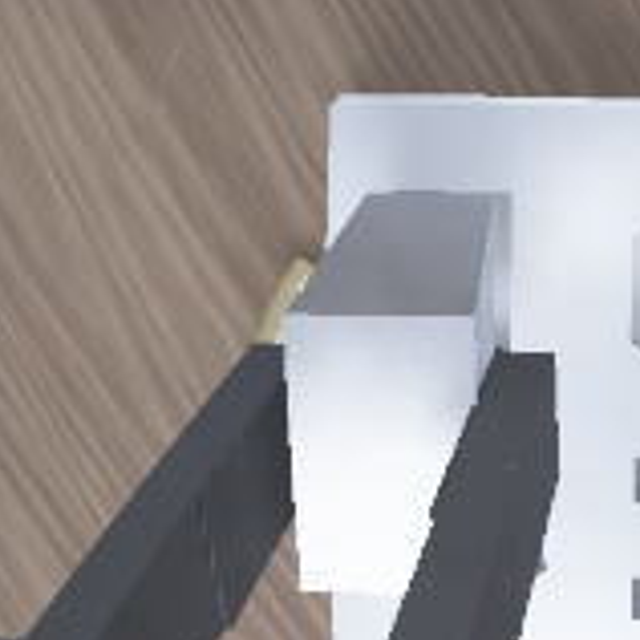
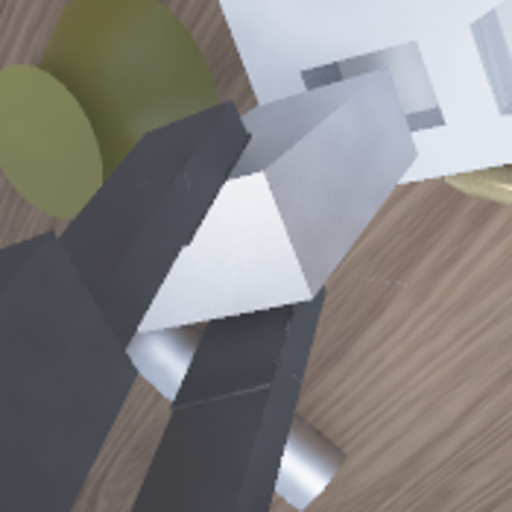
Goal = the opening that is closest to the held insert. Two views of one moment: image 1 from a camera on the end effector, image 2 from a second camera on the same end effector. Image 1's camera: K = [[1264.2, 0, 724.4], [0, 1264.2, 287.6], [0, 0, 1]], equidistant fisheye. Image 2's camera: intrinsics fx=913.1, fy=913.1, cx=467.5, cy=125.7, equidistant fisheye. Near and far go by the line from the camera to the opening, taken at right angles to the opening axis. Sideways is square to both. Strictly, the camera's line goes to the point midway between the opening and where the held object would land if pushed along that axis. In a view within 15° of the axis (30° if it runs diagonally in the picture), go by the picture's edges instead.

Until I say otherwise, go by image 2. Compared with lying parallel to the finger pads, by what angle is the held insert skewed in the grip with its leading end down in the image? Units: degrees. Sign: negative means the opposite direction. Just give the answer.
9
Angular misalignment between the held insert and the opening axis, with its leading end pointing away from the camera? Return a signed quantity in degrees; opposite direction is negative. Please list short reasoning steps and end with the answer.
Leading end at (335, 130)
50 mm back along its center line: (249, 208)
If it were straight, that would be at (209, 232)
The difference has a component of 41.1 px towards the camera
At about 3.87 px/mm, that's 41.1 / 3.87 = 10.6 mm
Its tail end leans asin(10.6 / 50) = 12° that way, so its leading end points away from the camera
So: 12
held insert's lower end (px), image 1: (432, 292)
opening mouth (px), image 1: (451, 286)
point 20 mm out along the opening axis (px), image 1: (437, 292)
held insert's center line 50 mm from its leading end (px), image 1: (401, 394)
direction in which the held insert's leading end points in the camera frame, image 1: [-0.14, -0.26, 0.96]
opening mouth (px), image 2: (370, 97)
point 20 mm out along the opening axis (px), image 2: (332, 127)
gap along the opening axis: 19.0 mm
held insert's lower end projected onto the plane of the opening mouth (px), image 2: (372, 101)
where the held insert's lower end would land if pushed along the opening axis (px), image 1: (445, 286)
